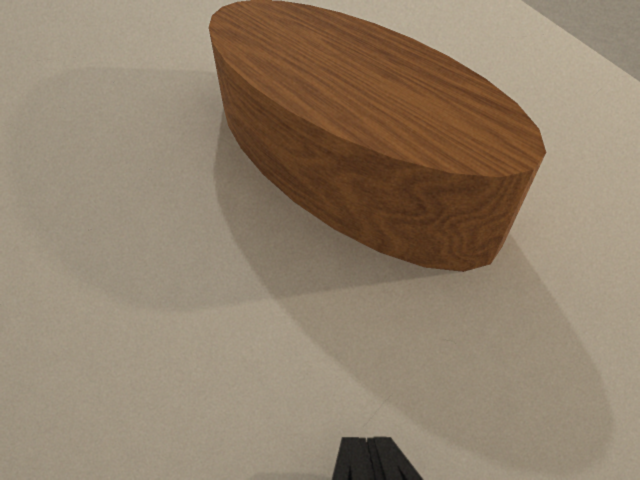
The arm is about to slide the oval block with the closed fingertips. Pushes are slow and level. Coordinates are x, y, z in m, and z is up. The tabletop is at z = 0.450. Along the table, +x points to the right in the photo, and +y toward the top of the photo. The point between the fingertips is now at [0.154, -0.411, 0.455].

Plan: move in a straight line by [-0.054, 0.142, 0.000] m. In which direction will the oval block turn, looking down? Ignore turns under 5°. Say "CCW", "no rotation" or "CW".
no rotation
